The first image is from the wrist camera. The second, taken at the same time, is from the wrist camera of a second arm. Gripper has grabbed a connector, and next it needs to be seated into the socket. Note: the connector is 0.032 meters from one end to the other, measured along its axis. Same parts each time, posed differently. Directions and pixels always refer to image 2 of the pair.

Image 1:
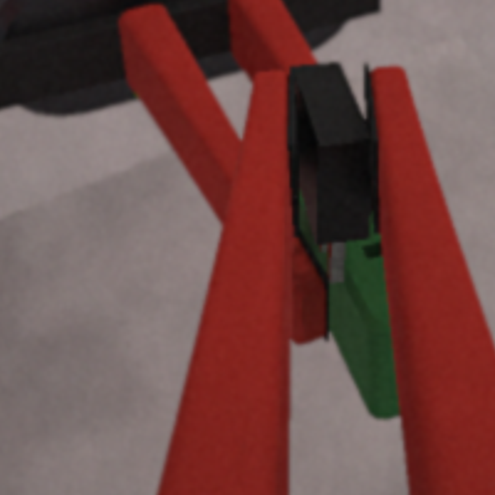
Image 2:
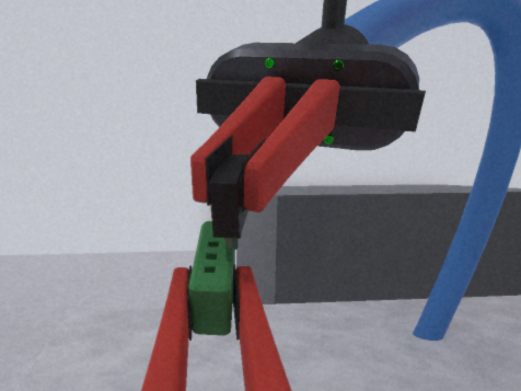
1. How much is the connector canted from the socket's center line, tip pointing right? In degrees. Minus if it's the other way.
3
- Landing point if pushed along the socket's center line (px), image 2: (234, 248)
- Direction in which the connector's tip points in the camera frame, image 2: [0.09, 0.84, 0.53]

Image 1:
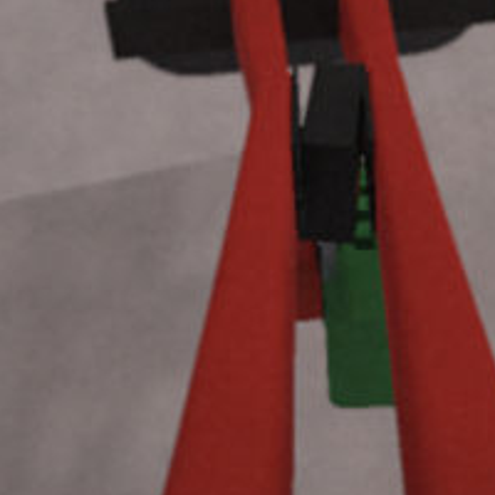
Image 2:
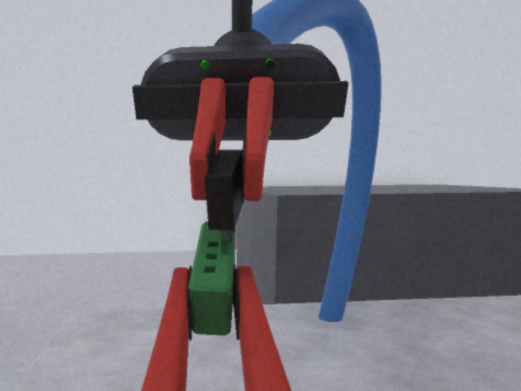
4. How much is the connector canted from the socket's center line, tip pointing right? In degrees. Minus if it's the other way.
2
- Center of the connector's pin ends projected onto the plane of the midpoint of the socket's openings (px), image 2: (228, 241)
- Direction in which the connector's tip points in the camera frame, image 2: [0.08, 0.85, 0.53]

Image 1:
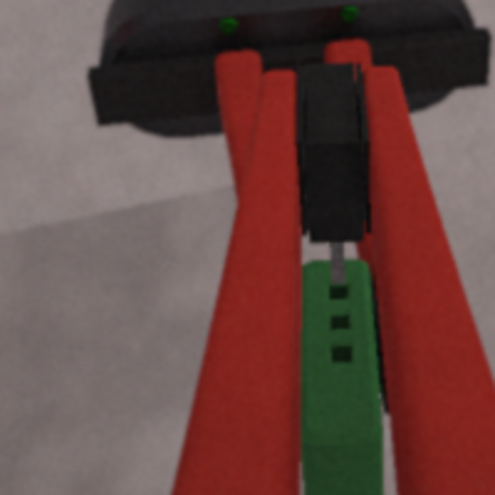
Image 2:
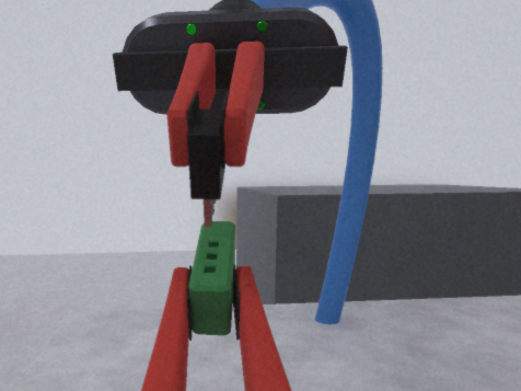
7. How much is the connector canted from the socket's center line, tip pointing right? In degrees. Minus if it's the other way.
0
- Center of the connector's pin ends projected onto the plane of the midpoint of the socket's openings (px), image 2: (211, 255)
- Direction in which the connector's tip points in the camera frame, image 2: [0.04, 0.83, 0.56]

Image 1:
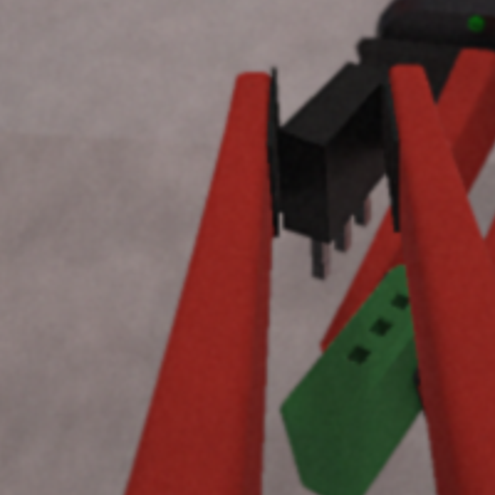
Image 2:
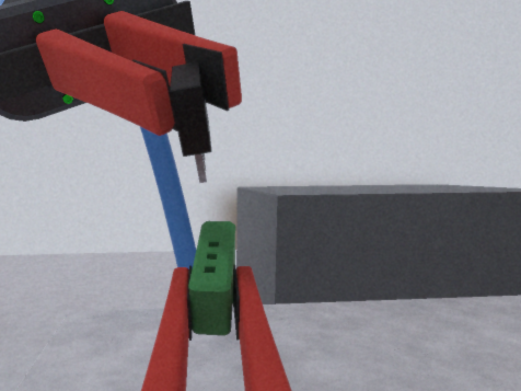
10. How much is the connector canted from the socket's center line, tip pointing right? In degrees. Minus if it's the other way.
7
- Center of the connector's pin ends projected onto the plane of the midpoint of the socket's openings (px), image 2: (205, 241)
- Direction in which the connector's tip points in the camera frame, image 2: [0.16, 0.77, 0.61]

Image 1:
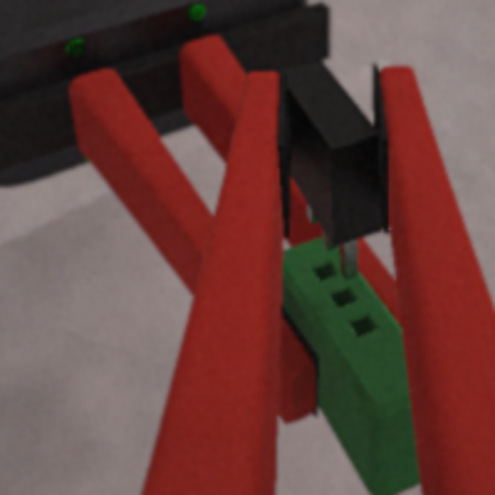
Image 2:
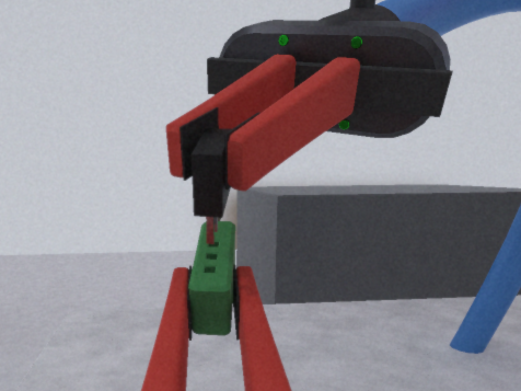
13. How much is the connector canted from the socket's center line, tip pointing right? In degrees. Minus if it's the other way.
-1
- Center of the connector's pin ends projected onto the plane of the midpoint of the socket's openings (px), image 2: (214, 257)
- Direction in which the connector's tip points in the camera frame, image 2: [0.03, 0.85, 0.53]
